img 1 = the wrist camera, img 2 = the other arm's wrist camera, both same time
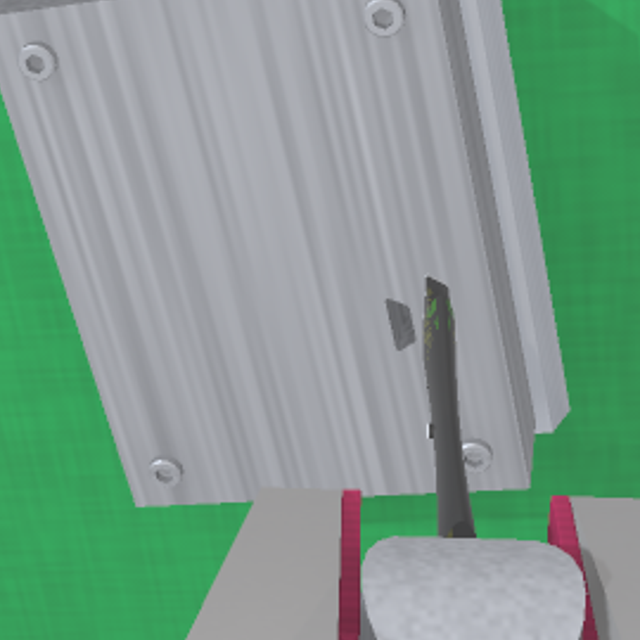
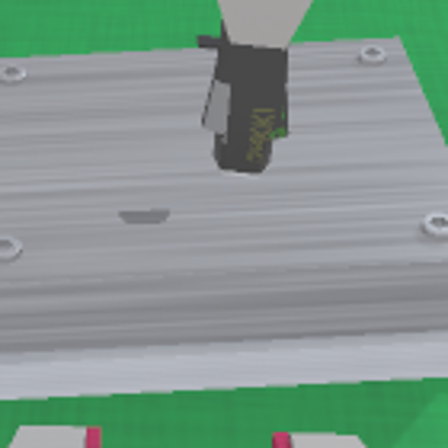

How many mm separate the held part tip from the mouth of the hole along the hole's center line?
13.4 mm
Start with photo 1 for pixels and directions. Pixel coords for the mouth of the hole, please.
[401, 324]
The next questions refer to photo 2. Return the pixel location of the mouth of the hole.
[145, 217]
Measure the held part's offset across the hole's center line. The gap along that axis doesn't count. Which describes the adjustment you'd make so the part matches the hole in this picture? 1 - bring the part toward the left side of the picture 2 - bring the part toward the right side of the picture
1
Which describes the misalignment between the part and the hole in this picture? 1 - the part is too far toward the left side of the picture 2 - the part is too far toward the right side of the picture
2
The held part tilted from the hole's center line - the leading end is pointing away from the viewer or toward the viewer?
away
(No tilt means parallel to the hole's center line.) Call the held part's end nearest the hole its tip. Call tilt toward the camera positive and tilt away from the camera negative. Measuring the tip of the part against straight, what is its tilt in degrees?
-9°
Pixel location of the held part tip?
[240, 169]
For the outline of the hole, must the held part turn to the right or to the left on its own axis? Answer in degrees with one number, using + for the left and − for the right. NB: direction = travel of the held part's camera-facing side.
-13
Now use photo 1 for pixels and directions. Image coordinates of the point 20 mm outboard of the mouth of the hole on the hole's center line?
[373, 438]
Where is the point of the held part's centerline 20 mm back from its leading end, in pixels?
[445, 423]
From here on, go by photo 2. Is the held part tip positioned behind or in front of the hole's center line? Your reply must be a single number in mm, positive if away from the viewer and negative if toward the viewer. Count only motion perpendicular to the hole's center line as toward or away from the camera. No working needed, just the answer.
-6.2
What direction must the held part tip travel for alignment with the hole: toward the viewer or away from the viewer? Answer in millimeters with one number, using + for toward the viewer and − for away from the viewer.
-6.2
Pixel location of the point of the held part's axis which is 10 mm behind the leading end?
[246, 109]
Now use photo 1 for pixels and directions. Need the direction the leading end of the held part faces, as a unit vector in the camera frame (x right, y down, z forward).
[0.02, -0.39, 0.92]
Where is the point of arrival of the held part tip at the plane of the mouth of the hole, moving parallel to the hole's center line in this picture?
[450, 233]
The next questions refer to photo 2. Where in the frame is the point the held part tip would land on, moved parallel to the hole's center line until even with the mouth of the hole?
[236, 252]
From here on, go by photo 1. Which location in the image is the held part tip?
[435, 302]
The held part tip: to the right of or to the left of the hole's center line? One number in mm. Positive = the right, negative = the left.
2.9
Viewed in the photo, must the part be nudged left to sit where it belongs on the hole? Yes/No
Yes
